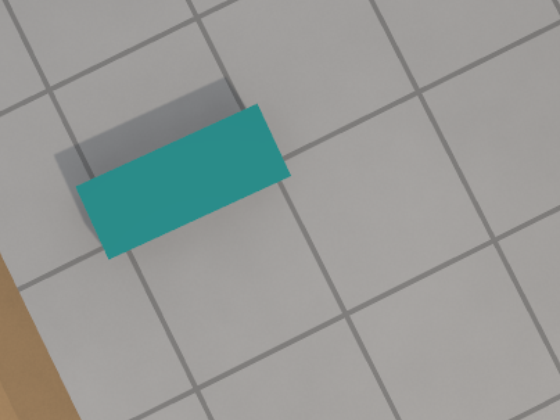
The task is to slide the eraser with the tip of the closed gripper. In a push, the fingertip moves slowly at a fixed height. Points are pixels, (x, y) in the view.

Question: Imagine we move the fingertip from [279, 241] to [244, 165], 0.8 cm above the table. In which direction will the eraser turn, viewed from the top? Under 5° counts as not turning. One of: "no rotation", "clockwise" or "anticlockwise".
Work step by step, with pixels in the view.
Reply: In the view, it goes mostly up.
The center of mass is at [181, 182].
The push's line passes right of the center of mass.
Pushing up, right of the center of mass, turns it counterclockwise.
Answer: anticlockwise
